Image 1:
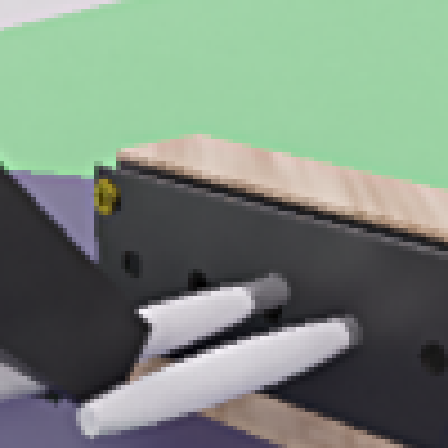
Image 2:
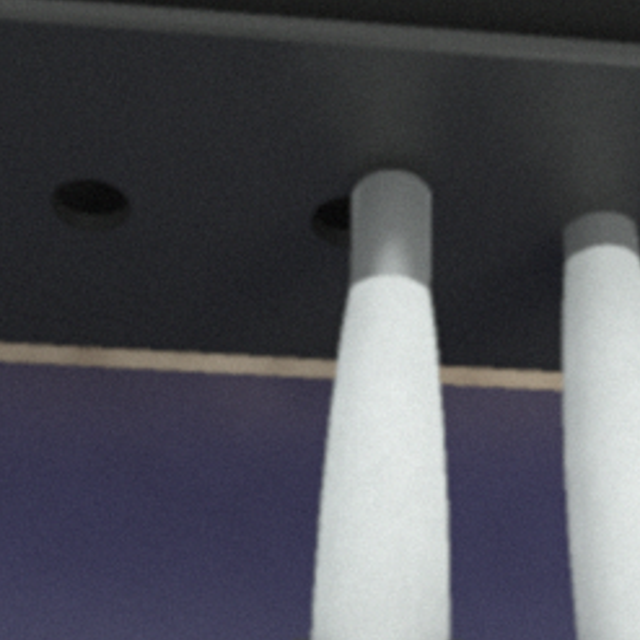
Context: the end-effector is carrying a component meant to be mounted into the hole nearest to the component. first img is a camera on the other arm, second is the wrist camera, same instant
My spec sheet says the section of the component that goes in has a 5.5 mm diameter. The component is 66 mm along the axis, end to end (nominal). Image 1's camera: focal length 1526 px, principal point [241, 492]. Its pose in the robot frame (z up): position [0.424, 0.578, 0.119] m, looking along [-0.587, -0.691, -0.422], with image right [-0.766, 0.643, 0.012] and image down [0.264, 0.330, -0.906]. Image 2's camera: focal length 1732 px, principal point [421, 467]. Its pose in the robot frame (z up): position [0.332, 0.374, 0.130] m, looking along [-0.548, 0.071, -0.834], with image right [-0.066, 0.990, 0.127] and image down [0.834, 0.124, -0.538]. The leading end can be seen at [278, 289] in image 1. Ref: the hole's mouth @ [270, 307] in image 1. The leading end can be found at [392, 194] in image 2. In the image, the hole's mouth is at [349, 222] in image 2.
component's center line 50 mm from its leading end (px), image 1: [58, 363]
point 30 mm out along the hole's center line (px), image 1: [149, 345]
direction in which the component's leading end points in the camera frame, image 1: [0.73, -0.32, 0.61]
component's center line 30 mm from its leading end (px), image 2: [382, 561]
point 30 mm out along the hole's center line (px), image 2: [352, 574]
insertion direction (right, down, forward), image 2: [-0.03, -0.84, 0.54]
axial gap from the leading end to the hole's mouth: 0.8 mm
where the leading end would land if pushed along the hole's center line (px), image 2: [392, 186]
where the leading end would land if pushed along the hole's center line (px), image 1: [281, 288]

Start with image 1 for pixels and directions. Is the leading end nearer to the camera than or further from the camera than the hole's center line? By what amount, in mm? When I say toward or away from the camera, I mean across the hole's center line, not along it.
nearer, 4.2 mm

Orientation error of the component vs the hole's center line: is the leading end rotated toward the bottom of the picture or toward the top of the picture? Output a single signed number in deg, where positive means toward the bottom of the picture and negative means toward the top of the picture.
-1

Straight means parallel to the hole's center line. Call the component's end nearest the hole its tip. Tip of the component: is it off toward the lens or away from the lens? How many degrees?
Toward the lens, 3°

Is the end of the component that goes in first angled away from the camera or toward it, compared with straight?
toward
